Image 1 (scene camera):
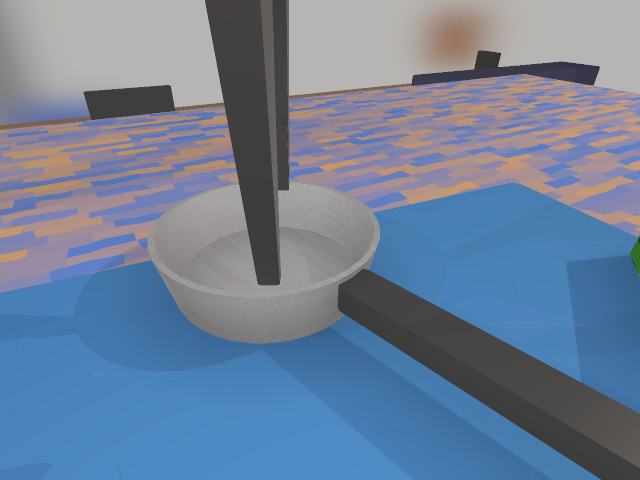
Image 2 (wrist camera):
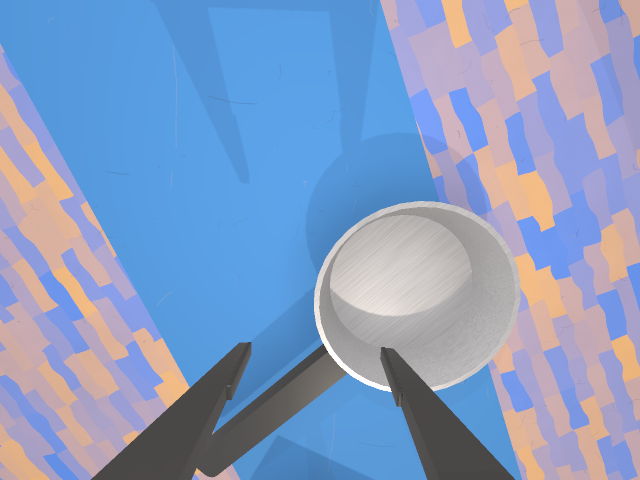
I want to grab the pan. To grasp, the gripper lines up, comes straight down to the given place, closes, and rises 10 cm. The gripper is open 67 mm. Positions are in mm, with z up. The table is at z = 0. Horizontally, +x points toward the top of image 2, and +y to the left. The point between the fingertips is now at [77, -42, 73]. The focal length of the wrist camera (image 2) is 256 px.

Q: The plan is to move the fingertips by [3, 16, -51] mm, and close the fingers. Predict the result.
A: It swings in the fingers, since they grip too far from its center of mass.

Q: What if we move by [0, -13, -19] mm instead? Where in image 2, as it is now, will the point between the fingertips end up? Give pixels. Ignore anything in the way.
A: [339, 330]

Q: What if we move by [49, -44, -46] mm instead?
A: [384, 240]

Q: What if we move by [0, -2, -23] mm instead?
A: [319, 326]

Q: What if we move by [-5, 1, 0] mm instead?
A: [314, 358]

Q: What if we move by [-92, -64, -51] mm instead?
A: [400, 417]

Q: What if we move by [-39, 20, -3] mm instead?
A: [280, 408]

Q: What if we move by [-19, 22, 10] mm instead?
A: [271, 396]

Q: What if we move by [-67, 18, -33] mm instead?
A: [291, 407]
